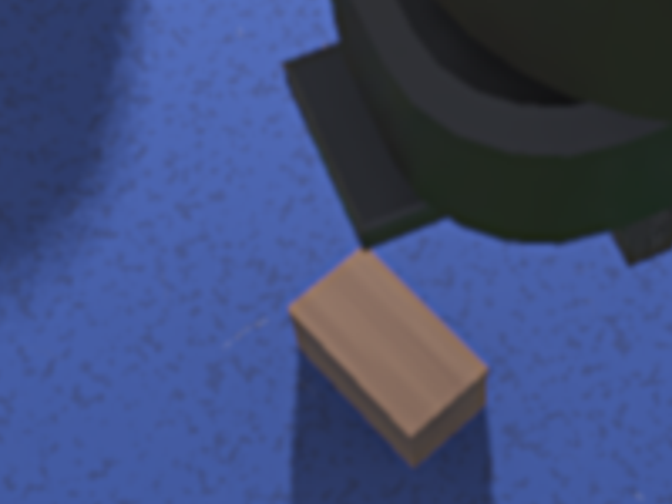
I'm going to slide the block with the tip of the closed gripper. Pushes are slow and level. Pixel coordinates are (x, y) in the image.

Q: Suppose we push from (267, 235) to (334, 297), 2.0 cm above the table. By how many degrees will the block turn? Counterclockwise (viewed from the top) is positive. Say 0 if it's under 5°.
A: 0
